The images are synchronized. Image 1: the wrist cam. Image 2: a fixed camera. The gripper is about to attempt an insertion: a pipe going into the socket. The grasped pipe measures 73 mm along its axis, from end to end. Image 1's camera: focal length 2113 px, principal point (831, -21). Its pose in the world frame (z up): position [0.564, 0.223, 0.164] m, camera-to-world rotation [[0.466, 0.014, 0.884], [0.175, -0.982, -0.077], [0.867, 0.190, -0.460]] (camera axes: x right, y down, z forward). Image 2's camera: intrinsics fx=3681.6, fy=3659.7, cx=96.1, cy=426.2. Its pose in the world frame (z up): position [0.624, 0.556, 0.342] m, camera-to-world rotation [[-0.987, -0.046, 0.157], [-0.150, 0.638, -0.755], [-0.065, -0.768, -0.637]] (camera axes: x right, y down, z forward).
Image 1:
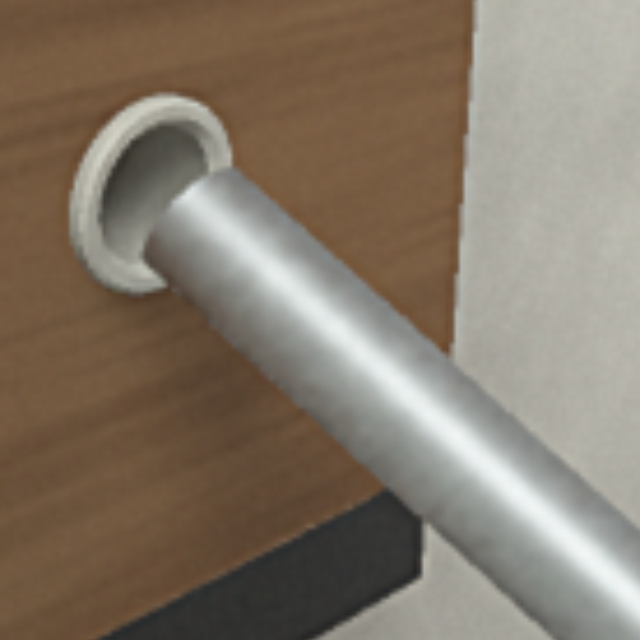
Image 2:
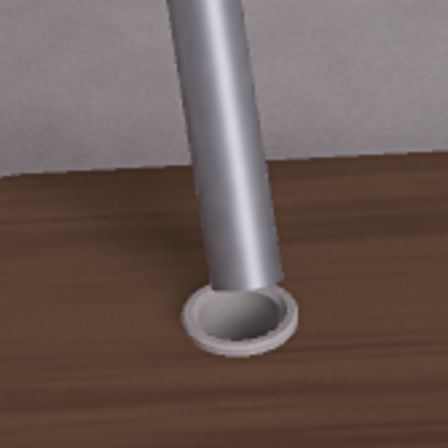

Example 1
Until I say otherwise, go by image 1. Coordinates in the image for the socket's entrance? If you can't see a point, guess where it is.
(162, 197)

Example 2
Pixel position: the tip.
(192, 217)

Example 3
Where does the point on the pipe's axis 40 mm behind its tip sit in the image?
(595, 581)

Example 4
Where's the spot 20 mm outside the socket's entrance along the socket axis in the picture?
(367, 264)

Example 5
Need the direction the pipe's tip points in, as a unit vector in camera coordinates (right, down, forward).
[-0.76, -0.61, 0.22]

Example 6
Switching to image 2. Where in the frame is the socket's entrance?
(239, 311)

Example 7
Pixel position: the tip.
(247, 283)

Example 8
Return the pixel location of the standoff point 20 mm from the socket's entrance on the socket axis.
(232, 186)

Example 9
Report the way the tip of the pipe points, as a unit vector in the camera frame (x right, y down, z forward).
[0.16, 0.97, 0.20]

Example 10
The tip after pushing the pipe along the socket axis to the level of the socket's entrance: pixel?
(248, 310)

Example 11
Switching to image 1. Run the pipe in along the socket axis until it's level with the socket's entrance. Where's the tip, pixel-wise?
(150, 203)

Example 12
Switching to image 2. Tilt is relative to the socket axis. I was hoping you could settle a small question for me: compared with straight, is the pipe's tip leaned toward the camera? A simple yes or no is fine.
Yes

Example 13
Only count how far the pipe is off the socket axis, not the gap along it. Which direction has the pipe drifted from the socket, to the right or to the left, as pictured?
It has drifted to the right.

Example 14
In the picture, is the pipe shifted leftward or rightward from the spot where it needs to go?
It's shifted rightward.

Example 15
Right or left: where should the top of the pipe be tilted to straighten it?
right

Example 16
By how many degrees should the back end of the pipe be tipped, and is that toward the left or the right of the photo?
6°, toward the right.

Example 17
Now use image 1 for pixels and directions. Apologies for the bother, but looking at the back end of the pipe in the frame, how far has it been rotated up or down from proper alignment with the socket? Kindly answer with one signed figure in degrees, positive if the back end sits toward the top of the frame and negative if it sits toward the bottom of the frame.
-22°

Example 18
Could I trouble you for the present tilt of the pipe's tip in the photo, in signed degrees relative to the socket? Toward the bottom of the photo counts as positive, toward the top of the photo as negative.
-22°
